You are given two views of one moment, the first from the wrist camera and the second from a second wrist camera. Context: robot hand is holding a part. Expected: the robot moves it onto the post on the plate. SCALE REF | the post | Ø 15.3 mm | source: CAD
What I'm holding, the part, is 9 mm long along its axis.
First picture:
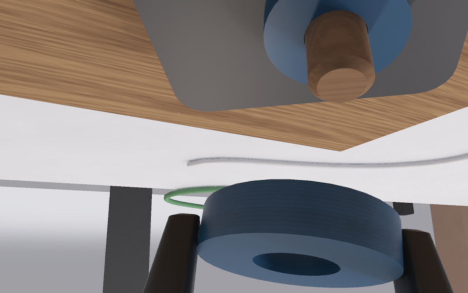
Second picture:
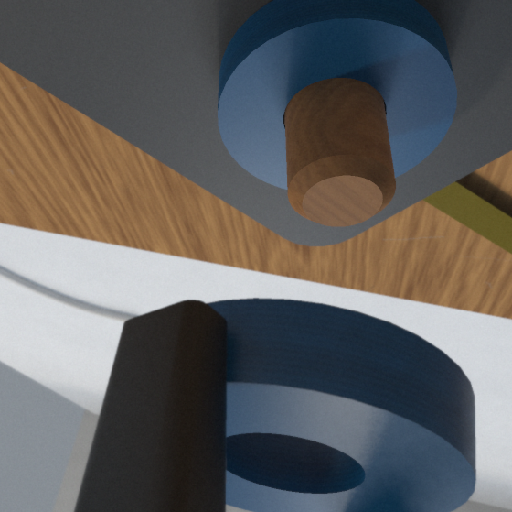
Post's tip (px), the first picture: [341, 86]
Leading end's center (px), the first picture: [298, 218]
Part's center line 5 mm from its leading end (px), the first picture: [297, 244]
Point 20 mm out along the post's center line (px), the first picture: [350, 158]
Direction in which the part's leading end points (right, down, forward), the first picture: [0.13, -0.88, 0.46]
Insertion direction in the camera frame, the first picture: [0.05, -0.81, 0.58]
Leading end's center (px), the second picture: [297, 388]
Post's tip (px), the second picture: [342, 202]
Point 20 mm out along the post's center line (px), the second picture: [353, 323]
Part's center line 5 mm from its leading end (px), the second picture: [291, 430]
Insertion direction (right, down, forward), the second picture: [0.05, -0.81, 0.58]
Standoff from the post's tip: 32.8 mm
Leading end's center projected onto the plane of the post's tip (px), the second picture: [288, 166]
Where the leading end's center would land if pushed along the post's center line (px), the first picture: [294, 91]
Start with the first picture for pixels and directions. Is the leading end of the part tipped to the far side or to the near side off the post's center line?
Near side
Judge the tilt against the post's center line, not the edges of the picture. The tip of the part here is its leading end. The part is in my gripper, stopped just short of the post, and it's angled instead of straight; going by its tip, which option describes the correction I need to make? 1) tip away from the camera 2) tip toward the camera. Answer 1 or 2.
1
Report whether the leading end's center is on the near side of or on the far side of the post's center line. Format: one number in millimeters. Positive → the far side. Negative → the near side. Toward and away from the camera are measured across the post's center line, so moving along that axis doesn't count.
0.1
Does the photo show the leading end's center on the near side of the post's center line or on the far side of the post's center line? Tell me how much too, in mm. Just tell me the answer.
0.1 mm to the far side
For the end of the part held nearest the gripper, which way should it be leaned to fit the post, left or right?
right
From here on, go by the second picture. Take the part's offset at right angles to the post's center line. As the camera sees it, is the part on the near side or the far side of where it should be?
the near side
